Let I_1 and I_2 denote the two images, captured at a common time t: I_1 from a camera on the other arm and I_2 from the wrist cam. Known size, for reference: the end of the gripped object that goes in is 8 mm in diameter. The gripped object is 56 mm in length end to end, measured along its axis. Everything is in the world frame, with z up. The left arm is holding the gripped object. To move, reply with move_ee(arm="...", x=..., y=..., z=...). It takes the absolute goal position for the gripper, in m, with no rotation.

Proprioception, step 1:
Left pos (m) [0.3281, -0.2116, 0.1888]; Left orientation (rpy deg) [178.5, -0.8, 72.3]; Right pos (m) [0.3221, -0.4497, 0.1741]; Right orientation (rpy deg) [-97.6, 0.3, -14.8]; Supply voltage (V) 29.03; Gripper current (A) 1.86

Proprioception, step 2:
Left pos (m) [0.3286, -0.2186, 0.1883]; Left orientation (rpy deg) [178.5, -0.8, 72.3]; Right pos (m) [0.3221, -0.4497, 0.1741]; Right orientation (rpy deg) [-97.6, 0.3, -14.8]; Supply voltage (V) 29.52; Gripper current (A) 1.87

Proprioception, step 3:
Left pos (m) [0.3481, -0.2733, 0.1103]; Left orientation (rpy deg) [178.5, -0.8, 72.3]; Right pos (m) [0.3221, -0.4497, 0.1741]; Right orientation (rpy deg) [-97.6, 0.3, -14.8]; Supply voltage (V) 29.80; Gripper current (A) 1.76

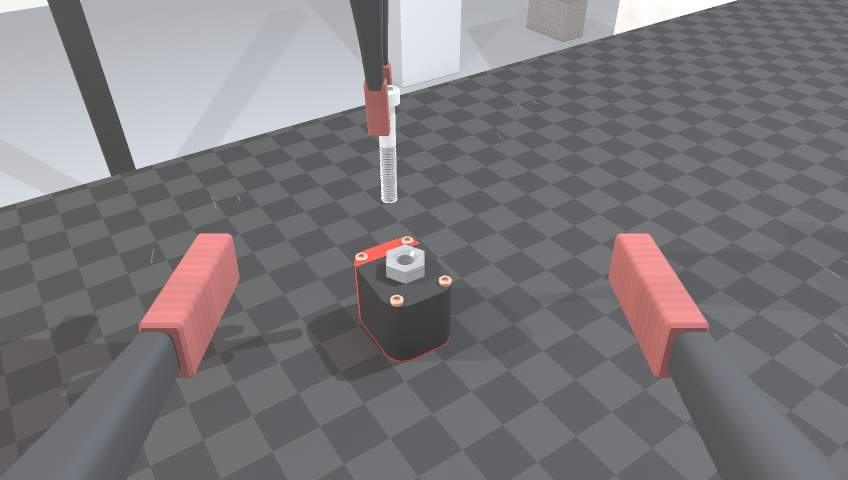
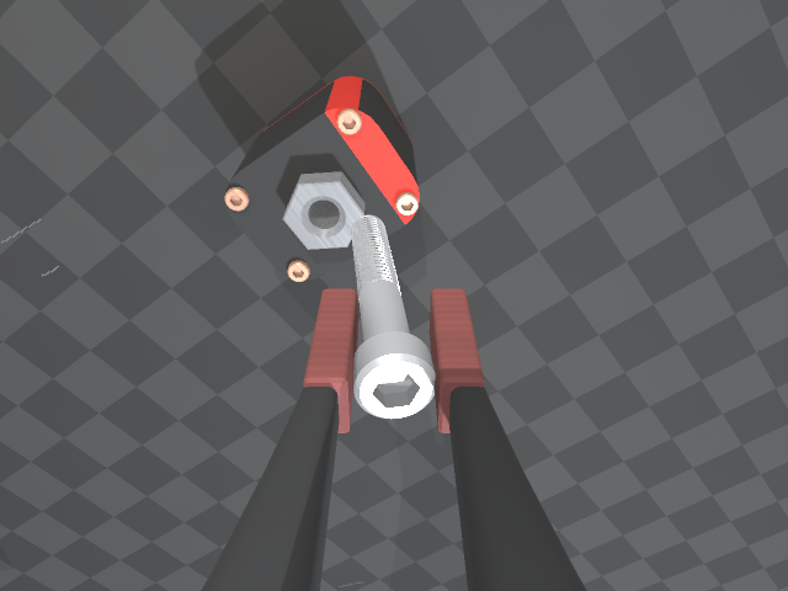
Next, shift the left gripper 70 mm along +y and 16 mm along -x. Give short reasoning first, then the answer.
Now at [0.3481, -0.2733, 0.1103]
Move by [-0.0160, 0.0700, 0.0000]
x: 0.3481 - 0.0160 = 0.3321
y: -0.2733 + 0.0700 = -0.2033
z: 0.1103 + 0.0000 = 0.1103
So: move_ee(arm="left", x=0.3321, y=-0.2033, z=0.1103)
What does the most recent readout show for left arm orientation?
[178.5, -0.8, 72.3]
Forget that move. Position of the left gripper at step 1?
[0.3281, -0.2116, 0.1888]
